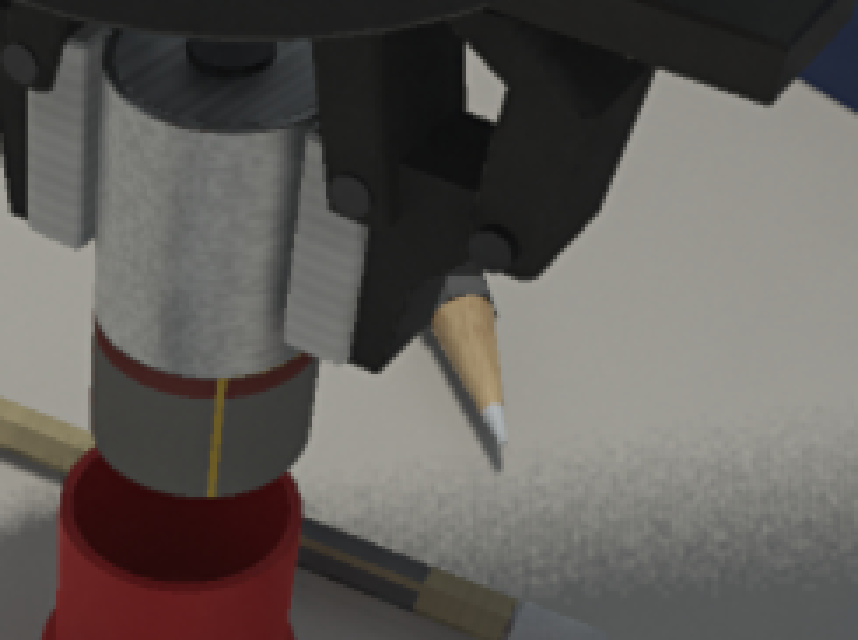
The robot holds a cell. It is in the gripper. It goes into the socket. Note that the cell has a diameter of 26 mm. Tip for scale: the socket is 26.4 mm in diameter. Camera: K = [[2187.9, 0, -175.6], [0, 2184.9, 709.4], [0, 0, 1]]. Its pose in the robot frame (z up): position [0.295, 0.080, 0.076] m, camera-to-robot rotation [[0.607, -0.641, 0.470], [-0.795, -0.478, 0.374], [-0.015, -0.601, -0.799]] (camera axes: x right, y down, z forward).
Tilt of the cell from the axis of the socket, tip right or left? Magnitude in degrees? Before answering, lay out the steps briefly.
Tip at (199, 422)
50 mm back along its center line: (230, 55)
If it were straight, that would be at (230, 55)
The difference has a component of 0.0 px left
At about 10.02 px/mm, that's 0.0 / 10.02 = 0.0 mm
Its rear end leans asin(0.0 / 50) = 0° that way
=> 0°
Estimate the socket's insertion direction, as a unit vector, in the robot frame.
[-0.02, -0.08, -1.00]
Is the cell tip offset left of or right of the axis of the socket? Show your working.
Tip at (199, 422), socket at (180, 504)
Gap along the axis ≈ 11.0 mm
Pushed straight in, it lands at (193, 489)
Its miss has a component of 12.0 px right
Scale that way ≈ 8.29 px/mm
Offset = 12.0 / 8.29 = 1.4 mm
=> right
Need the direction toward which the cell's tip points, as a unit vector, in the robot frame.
[-0.02, -0.08, -1.00]
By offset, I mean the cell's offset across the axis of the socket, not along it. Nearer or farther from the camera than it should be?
farther
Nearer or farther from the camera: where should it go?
nearer
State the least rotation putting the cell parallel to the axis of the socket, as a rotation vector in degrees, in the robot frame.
[0, 0, 0]
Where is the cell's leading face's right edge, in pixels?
(310, 429)
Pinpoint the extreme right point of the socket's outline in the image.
(290, 511)
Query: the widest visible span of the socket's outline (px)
219
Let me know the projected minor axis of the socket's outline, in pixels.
151
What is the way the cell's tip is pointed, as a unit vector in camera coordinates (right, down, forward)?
[0.07, 0.65, 0.76]
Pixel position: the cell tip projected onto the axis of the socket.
(185, 437)
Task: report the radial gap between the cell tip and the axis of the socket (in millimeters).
3.1
